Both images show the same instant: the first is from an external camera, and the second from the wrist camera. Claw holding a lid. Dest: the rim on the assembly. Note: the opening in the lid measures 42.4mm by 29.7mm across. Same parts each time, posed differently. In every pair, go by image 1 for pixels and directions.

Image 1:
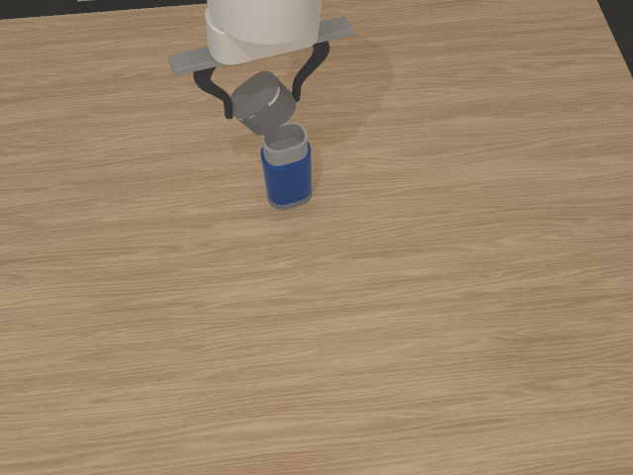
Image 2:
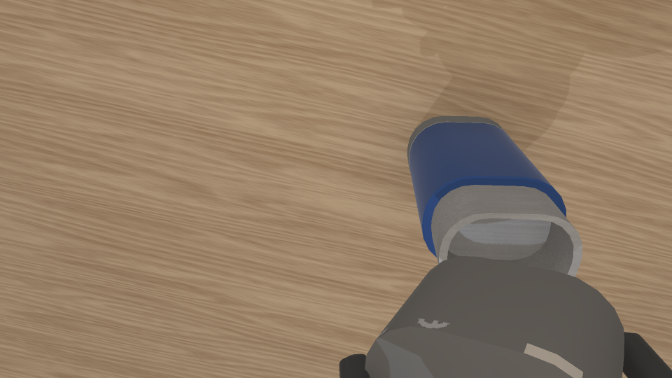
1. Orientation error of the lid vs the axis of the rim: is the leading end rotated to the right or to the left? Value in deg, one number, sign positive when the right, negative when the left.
25.6
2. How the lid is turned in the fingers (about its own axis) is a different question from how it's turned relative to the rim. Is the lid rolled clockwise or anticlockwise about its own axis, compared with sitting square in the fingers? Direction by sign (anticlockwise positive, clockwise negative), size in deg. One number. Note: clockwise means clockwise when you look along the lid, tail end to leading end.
-0.8
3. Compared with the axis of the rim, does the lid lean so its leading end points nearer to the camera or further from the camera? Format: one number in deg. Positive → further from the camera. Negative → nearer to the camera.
5.8
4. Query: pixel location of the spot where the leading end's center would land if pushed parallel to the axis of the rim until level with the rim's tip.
[275, 137]
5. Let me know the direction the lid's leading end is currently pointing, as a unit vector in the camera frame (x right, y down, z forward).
[0.42, 0.26, 0.87]

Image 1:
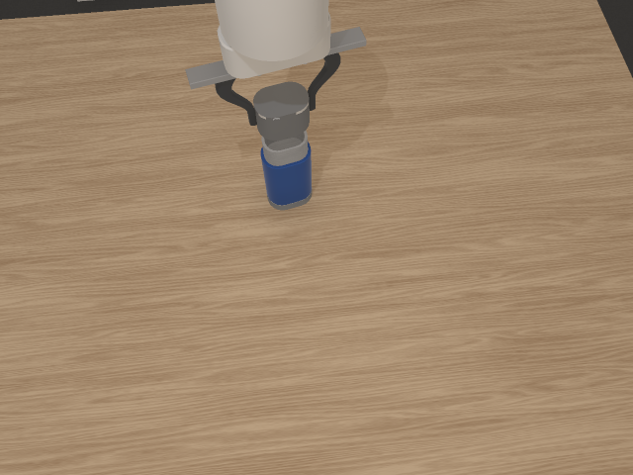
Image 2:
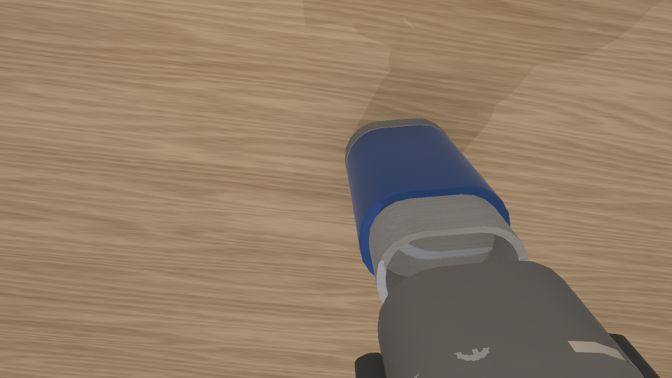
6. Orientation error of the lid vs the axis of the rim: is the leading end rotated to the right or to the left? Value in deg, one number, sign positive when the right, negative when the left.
0.0
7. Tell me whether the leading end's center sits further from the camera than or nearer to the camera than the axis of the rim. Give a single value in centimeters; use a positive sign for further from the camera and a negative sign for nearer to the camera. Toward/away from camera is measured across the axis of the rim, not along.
0.00
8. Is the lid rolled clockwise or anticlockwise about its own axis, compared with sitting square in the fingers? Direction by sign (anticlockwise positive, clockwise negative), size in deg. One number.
0.0
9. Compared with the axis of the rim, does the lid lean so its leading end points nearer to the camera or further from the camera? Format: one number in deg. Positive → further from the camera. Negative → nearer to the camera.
0.0
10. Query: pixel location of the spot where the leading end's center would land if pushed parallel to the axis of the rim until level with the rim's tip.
[284, 137]
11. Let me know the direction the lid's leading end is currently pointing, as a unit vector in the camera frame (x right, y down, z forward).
[0.00, 0.43, 0.90]

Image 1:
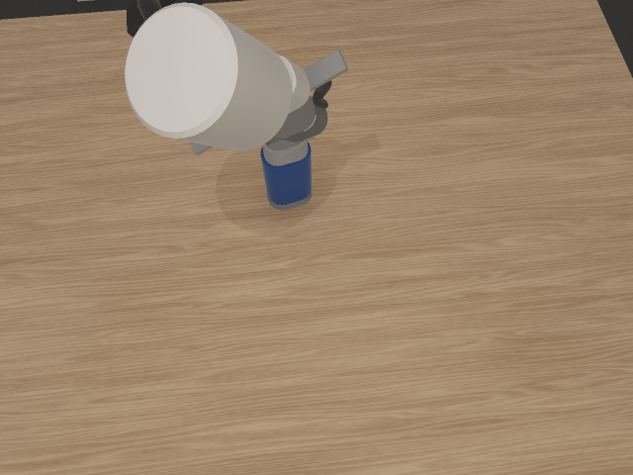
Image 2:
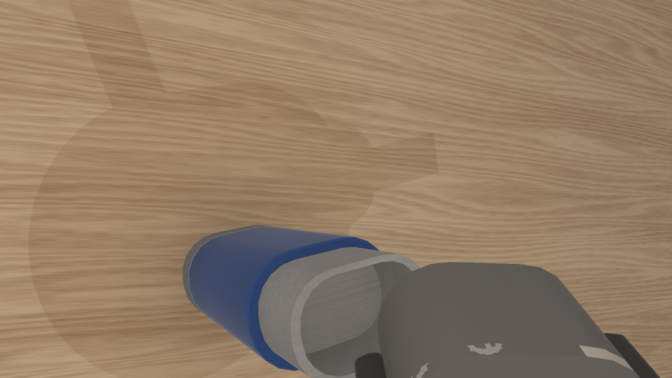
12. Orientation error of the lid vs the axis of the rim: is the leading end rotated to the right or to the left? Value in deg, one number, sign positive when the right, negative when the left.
22.1
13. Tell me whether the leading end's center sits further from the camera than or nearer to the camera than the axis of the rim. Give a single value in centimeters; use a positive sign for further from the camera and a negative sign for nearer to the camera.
0.19
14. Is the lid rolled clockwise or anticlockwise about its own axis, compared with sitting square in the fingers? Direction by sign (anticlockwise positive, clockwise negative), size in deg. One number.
-7.5
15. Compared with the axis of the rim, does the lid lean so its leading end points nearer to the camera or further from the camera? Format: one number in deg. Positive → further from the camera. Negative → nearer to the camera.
27.3
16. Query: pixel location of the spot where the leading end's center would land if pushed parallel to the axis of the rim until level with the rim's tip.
[303, 134]
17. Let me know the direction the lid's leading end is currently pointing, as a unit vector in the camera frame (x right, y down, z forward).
[0.35, -0.05, 0.94]

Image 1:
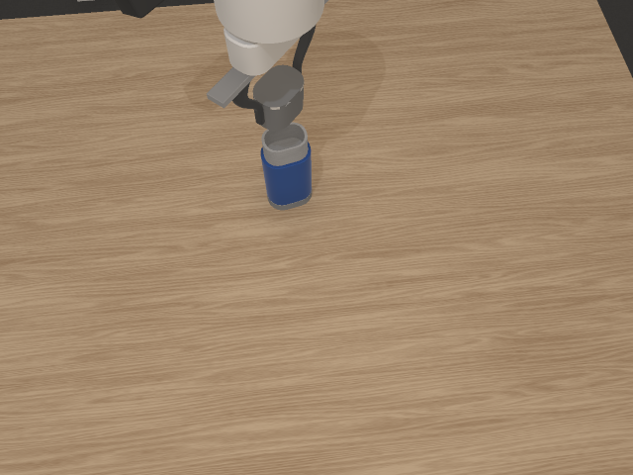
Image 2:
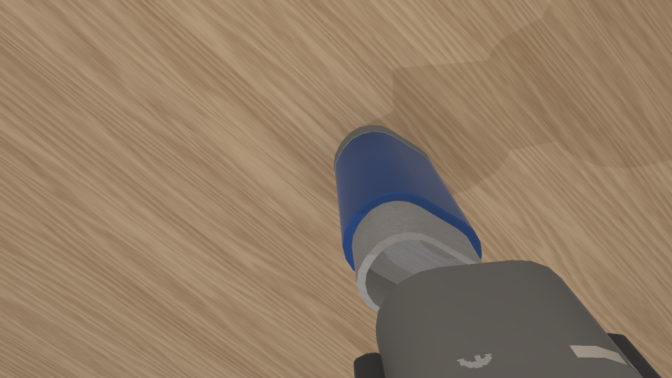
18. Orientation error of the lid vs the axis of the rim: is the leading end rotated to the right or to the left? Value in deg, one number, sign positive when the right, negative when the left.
-2.6
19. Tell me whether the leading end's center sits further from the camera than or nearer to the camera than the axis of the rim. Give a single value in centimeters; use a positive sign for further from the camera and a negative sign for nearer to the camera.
0.91
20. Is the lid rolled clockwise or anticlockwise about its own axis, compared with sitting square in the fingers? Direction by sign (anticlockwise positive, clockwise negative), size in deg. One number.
0.0
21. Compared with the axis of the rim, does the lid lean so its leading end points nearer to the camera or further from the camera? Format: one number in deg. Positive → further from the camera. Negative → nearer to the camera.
0.3
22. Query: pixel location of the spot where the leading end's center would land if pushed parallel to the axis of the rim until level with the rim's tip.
[281, 129]
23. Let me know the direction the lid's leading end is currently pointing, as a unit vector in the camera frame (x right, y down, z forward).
[-0.04, 0.43, 0.90]

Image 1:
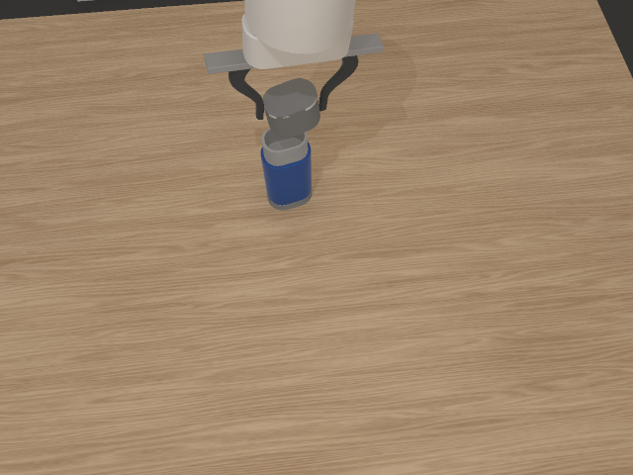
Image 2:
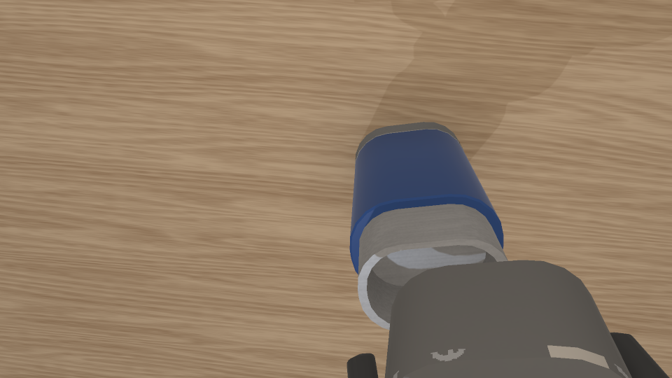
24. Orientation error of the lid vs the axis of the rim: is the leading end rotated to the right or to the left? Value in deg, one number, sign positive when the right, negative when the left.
5.5
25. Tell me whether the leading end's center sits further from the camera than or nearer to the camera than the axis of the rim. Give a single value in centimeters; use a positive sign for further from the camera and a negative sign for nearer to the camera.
0.44
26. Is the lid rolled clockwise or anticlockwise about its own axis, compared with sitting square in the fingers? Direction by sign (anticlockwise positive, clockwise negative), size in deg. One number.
6.6
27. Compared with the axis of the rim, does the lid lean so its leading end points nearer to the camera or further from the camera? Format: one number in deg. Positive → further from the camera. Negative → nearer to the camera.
1.8
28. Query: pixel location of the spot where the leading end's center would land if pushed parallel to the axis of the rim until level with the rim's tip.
[295, 132]
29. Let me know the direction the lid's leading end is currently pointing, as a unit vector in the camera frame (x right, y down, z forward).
[0.09, 0.39, 0.91]

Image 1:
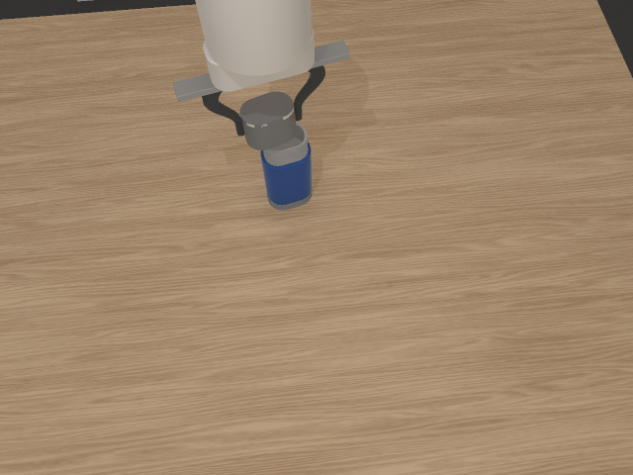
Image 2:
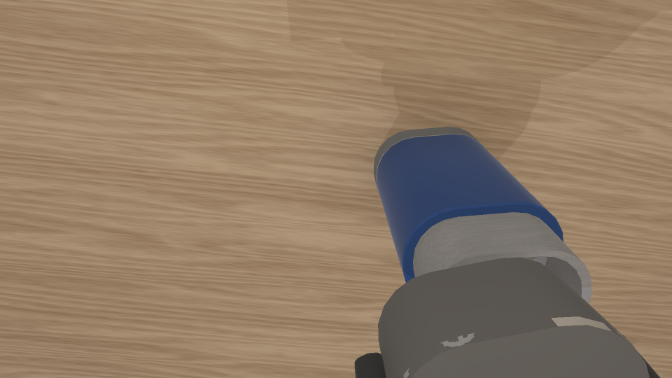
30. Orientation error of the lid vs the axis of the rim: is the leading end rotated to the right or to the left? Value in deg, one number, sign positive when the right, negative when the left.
1.7
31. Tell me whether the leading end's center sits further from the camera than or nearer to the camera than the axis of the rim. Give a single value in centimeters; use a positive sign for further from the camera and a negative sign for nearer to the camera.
-0.19
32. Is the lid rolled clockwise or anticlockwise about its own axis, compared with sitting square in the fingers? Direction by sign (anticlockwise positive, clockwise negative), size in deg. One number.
7.0
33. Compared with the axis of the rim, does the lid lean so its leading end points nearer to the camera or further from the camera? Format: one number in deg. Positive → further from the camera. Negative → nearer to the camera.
-7.6
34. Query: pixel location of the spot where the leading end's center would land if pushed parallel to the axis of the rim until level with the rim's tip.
[271, 140]
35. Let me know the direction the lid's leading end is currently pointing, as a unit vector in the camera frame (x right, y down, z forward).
[0.05, 0.54, 0.84]
